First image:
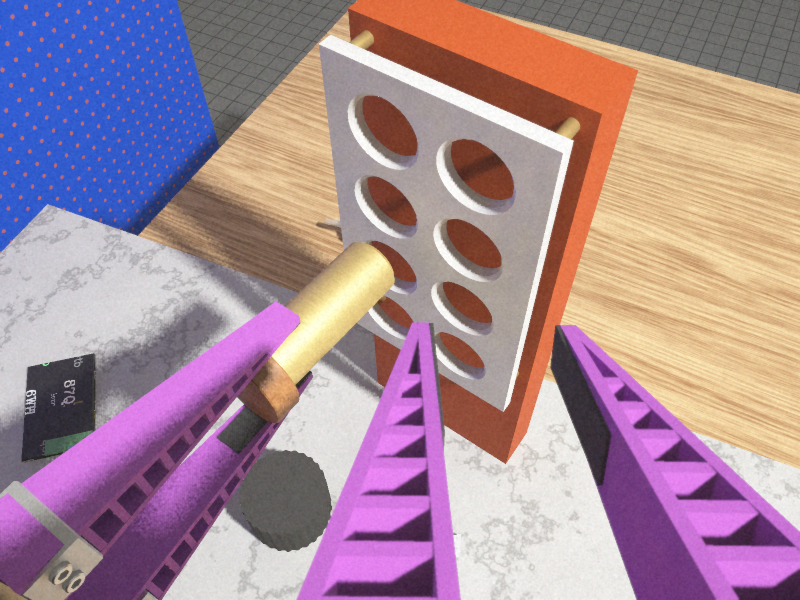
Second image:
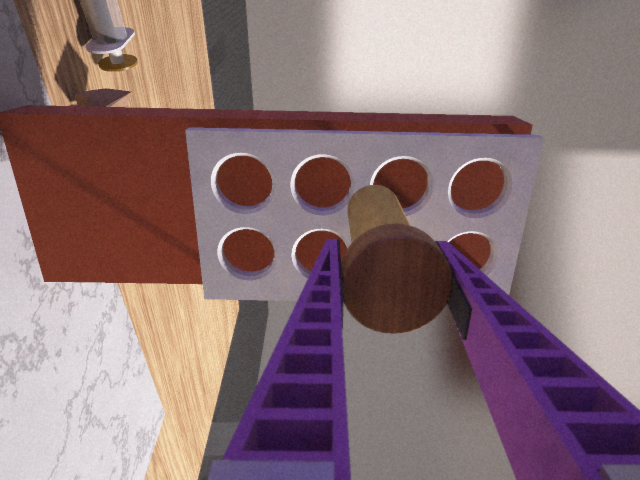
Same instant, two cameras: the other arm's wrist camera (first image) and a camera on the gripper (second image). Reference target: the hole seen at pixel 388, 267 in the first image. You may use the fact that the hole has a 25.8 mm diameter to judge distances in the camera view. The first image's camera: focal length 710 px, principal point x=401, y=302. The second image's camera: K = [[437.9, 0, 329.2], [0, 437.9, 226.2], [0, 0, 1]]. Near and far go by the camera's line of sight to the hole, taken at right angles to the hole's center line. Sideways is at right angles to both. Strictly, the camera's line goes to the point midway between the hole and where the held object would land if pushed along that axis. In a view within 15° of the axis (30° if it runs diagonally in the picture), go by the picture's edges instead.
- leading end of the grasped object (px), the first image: x=374, y=262
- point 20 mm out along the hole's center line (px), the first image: x=358, y=300
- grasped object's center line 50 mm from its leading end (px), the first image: x=281, y=353
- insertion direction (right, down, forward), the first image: [0.58, -0.67, 0.46]
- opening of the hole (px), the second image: x=322, y=185
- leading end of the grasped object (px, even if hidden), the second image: x=373, y=208
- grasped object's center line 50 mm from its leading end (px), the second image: x=388, y=260
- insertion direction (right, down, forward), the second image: [-0.01, -0.41, 0.91]
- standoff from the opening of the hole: 14.4 mm
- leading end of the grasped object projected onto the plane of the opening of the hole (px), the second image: x=370, y=196
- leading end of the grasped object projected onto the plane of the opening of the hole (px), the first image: x=397, y=238

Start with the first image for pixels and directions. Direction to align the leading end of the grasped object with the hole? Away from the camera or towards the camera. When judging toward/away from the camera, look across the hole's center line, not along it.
away

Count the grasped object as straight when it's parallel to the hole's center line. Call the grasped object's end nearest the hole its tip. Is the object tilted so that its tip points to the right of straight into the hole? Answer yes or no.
yes

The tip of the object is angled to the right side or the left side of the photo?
It is angled to the right side.
